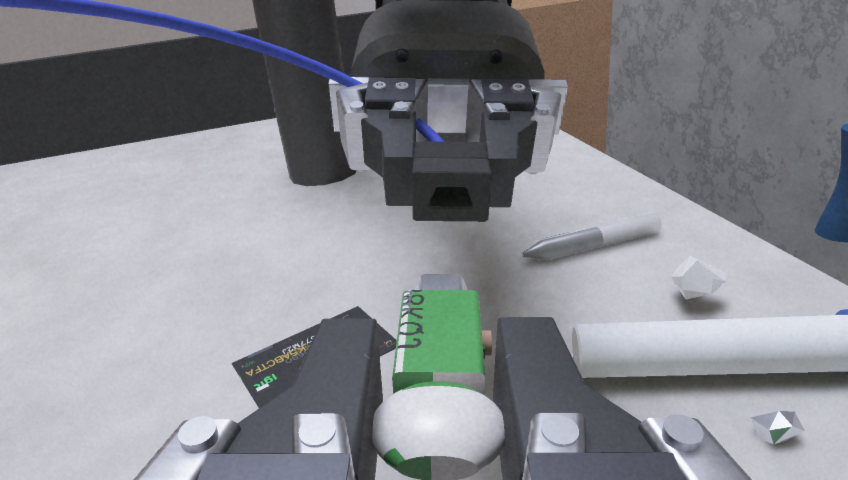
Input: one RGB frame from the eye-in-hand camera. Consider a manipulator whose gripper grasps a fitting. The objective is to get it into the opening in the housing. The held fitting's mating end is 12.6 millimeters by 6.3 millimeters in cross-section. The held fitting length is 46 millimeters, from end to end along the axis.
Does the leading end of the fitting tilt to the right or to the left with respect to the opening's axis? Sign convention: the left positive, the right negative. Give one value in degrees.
-1
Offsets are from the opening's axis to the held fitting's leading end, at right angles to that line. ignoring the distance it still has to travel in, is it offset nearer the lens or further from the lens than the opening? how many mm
nearer the lens, 4.8 mm
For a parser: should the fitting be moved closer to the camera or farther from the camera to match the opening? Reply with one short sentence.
It should be moved farther from the camera.
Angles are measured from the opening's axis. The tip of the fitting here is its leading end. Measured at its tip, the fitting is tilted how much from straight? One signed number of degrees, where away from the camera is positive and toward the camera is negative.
+2°
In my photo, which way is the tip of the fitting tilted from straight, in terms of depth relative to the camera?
Away from the camera
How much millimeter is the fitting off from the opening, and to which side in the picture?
3.4 mm to the left
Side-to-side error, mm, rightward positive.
-3.4 mm
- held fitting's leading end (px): (441, 285)
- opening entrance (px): (451, 197)
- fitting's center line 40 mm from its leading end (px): (437, 433)
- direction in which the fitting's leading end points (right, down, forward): [0.04, -0.50, 0.86]
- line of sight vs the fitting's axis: 35°
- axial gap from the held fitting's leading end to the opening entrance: 49.8 mm
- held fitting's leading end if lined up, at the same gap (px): (457, 302)
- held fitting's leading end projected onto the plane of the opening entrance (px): (438, 183)
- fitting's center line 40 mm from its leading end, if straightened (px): (444, 438)
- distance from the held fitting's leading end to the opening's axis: 5.9 mm
